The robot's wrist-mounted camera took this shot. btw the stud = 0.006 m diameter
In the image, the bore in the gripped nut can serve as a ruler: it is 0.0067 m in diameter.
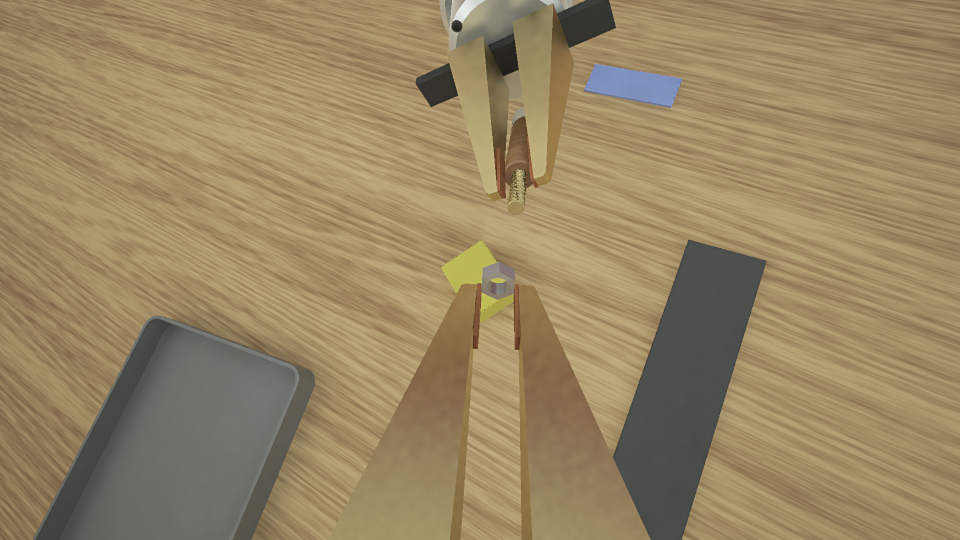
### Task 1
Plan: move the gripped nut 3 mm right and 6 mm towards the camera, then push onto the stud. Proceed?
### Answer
No. Tilt the gripped nut's tail end 5° left, pivoting on its leading end. Then make that move, and guide it straight on.
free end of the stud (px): (515, 208)
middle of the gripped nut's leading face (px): (498, 274)
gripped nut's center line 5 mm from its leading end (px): (498, 286)
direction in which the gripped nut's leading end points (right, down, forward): [0.04, -0.66, 0.75]
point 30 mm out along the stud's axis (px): (508, 264)
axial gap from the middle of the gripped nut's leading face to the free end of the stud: 28 mm
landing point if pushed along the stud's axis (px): (506, 222)
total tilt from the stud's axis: 5°
